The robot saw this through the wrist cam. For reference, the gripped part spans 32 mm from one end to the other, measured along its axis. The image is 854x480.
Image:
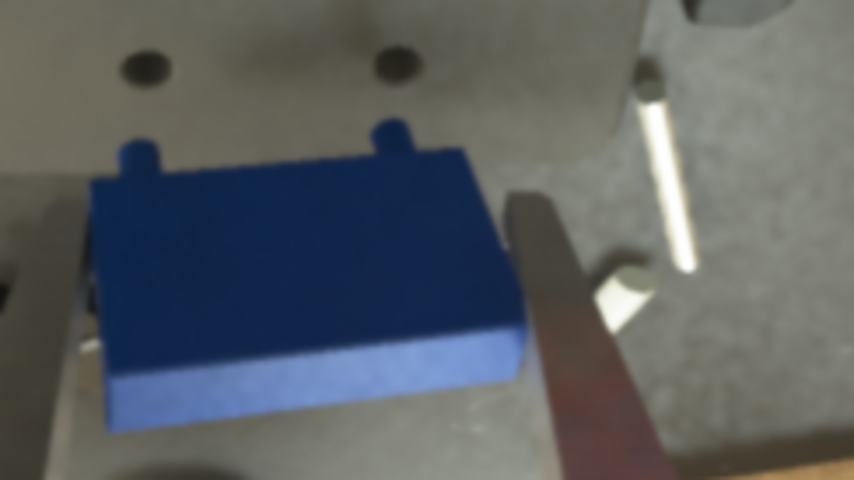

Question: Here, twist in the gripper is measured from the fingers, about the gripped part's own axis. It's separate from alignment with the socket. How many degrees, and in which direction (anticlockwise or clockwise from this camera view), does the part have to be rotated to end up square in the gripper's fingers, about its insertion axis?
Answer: 6°, anticlockwise
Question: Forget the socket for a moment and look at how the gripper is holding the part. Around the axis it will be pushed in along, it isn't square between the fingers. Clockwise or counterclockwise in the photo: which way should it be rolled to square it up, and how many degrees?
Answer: counterclockwise, 6 degrees
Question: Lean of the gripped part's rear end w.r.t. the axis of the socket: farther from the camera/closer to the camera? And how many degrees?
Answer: 1° closer
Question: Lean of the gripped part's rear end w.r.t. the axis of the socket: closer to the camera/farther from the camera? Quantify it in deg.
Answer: 1° closer
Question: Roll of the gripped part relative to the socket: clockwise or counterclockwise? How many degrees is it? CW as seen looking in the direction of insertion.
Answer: 6° clockwise
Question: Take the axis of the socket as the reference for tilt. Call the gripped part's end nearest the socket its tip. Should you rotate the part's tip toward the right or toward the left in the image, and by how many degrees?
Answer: Toward the right, 11°
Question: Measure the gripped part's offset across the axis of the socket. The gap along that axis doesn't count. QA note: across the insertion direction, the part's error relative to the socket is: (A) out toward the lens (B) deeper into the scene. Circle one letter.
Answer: B
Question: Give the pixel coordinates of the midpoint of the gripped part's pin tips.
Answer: [266, 138]
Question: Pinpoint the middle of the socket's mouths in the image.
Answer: [273, 69]
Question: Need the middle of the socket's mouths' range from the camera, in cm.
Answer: 15.1 cm
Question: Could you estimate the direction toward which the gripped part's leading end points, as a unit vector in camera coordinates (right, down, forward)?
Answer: [-0.20, -0.61, 0.76]
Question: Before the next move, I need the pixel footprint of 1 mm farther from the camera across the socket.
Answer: 5.9
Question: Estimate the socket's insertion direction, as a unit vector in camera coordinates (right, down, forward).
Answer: [-0.02, -0.63, 0.78]
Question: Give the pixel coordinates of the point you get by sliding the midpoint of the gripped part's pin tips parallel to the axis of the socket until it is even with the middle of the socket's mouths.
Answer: [266, 93]
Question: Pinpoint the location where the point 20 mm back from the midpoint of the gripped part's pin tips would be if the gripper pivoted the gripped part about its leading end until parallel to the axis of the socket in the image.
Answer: [264, 281]
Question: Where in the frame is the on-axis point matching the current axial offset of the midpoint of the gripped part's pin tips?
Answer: [273, 113]
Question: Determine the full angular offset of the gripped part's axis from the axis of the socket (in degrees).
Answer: 11
